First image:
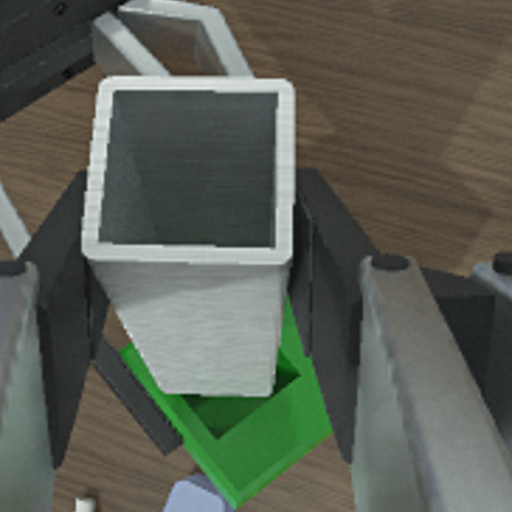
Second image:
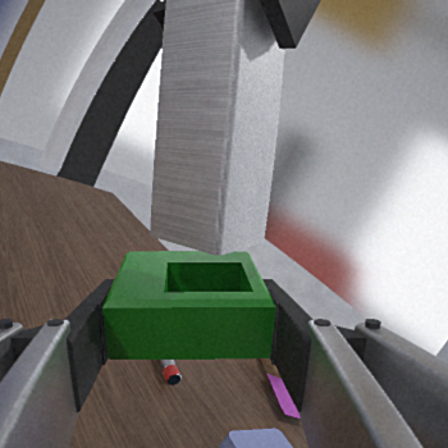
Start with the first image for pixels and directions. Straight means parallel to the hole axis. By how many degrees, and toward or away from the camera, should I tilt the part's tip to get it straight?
4 degrees, toward the camera.
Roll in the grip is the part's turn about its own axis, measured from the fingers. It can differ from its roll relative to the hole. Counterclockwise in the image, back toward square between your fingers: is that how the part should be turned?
Yes
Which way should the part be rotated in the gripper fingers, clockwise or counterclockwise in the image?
Counterclockwise
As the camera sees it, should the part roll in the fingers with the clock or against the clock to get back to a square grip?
against the clock
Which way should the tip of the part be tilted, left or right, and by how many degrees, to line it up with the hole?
Left, 2 degrees
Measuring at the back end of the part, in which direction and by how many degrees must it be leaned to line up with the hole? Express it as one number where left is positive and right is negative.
-2°
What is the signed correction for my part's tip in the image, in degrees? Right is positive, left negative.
-2°
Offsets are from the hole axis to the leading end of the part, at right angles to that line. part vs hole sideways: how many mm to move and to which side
2.5 mm, right
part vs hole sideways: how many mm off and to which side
2.5 mm, left
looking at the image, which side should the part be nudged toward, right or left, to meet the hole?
right
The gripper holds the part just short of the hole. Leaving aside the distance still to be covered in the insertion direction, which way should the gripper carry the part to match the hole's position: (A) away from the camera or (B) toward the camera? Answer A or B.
B
